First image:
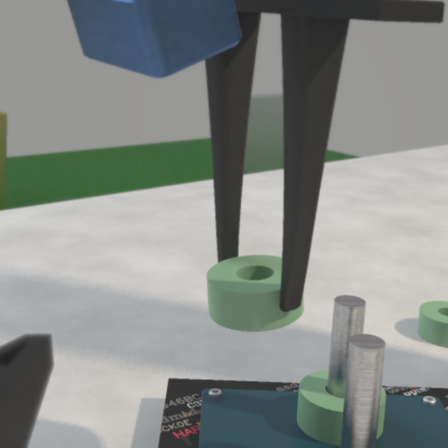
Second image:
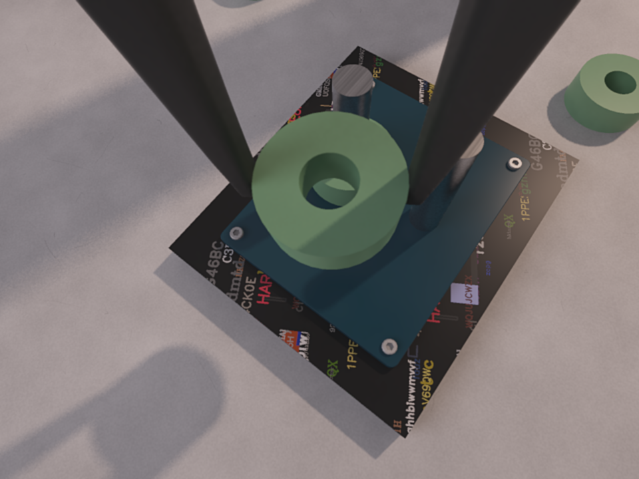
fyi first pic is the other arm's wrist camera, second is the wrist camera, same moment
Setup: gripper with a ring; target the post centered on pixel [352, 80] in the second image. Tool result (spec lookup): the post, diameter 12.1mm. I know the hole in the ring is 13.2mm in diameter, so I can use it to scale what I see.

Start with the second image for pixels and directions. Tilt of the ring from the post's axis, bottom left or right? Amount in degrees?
right, 1°
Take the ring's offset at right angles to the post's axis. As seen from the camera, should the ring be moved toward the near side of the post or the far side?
far
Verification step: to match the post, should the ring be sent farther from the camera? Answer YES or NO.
YES
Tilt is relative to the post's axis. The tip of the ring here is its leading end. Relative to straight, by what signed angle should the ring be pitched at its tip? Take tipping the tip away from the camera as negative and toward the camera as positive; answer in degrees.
+6°
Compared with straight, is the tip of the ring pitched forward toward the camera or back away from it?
The tip is pitched back away from the camera.
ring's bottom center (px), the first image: (256, 309)
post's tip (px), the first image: (350, 301)
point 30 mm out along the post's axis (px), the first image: (356, 224)
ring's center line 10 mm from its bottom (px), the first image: (255, 283)
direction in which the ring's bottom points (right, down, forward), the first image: [0.03, 0.98, 0.21]
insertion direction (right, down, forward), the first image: [-0.07, 0.99, 0.15]
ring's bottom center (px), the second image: (331, 202)
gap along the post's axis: 3 mm
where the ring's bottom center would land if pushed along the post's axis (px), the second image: (332, 208)
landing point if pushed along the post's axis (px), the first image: (255, 318)
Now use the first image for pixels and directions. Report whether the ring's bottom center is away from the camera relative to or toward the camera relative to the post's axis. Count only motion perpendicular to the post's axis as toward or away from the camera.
toward
